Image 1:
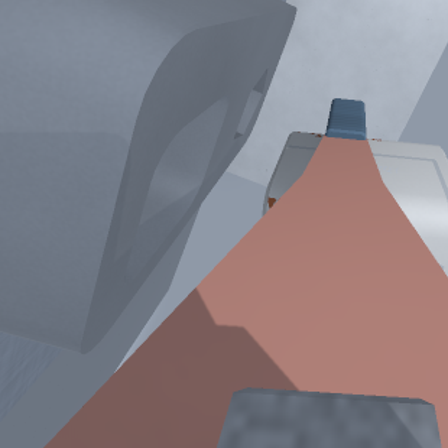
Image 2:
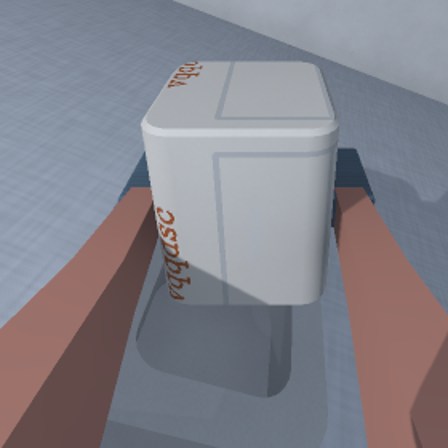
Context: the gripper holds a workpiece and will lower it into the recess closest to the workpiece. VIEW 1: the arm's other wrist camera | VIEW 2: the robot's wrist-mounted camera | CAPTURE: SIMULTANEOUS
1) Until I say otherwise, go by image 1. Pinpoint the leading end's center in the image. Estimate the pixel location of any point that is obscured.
x=278, y=213
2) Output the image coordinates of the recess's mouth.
x=184, y=179
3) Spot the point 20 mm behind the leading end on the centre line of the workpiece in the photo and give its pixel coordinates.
x=352, y=219
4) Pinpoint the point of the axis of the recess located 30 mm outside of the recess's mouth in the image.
x=293, y=219
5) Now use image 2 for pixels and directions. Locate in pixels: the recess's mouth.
x=224, y=305
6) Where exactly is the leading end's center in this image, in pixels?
x=249, y=243
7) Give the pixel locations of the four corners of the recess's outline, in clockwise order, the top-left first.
x=175, y=231, x=292, y=266, x=290, y=405, x=124, y=361
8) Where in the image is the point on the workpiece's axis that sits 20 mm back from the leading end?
x=247, y=181
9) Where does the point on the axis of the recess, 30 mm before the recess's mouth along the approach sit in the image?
x=255, y=232
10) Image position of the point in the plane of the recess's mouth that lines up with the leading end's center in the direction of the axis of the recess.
x=223, y=305
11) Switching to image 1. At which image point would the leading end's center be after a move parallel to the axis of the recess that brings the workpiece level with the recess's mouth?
x=184, y=178
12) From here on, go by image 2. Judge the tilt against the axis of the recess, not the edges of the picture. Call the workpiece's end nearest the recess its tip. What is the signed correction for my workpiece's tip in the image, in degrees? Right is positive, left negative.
-18°
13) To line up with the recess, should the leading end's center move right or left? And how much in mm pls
0.1 mm right
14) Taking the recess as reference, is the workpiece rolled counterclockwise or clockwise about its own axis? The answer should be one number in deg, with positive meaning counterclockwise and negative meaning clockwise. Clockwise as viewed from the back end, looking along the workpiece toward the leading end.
3
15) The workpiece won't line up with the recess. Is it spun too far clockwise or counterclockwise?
It's spun 3° too far counterclockwise.
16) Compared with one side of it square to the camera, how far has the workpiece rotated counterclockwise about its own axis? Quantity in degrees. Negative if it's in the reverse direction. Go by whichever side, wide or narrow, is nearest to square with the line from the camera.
-4
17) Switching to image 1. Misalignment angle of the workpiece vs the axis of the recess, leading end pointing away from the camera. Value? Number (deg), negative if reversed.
12
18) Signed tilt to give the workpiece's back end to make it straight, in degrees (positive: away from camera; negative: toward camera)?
+12°
